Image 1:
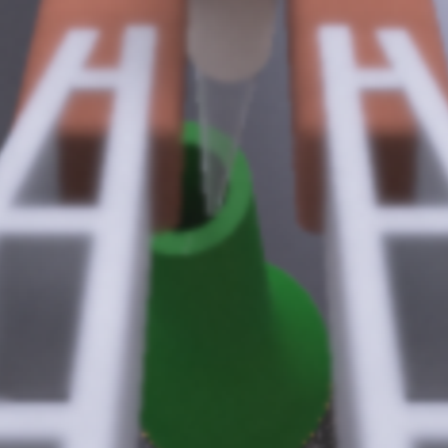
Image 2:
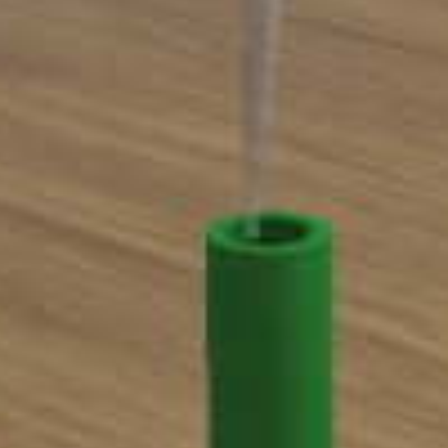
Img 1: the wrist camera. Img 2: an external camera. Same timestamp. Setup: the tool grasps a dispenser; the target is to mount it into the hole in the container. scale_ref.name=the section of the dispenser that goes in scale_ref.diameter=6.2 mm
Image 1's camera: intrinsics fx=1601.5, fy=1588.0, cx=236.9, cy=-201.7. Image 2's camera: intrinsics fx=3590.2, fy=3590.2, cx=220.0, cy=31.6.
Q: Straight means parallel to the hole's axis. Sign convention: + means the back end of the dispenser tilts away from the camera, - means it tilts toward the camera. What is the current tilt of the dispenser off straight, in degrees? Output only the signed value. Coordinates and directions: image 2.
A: -7
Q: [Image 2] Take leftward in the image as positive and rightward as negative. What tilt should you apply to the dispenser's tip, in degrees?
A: -2°
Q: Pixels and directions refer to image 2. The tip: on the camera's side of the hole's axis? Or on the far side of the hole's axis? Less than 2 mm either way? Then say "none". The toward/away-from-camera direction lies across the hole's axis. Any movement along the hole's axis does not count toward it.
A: camera's side
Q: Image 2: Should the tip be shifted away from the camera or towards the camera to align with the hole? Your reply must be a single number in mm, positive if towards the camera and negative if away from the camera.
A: -5
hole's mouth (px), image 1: (181,186)
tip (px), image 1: (213,211)
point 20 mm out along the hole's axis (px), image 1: (160,109)
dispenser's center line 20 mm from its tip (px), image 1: (220,136)
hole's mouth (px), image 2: (268,231)
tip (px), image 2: (251,235)
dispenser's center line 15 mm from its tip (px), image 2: (254,121)
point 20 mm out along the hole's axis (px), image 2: (267,73)
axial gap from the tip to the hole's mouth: 1 mm
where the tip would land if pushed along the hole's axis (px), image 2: (251,244)
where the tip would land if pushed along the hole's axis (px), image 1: (214,215)
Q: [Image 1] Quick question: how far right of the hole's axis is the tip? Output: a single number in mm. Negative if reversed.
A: +3
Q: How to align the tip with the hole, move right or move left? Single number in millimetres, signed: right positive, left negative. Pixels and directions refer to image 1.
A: -3
